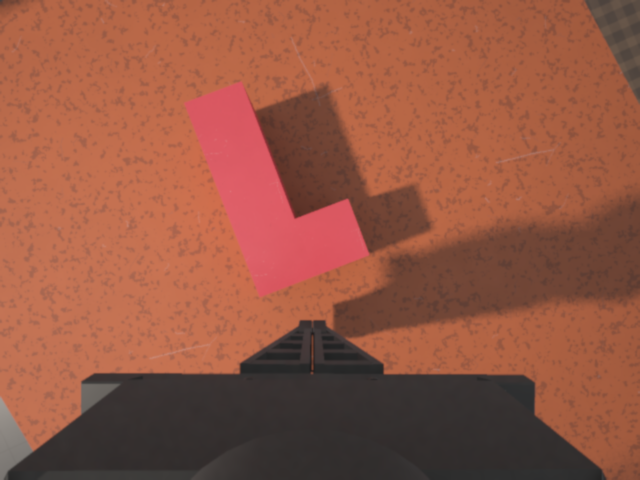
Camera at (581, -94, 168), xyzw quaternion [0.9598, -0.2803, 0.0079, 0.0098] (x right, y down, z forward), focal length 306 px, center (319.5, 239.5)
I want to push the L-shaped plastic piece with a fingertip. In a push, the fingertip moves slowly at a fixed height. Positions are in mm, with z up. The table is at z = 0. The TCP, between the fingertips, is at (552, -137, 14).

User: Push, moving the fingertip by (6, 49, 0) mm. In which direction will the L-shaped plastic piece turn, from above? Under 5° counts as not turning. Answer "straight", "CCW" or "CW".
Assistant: CW

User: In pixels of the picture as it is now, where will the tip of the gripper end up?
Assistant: (269, 250)

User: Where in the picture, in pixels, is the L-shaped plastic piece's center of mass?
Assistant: (273, 203)

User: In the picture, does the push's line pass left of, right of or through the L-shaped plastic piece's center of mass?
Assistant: Left of it
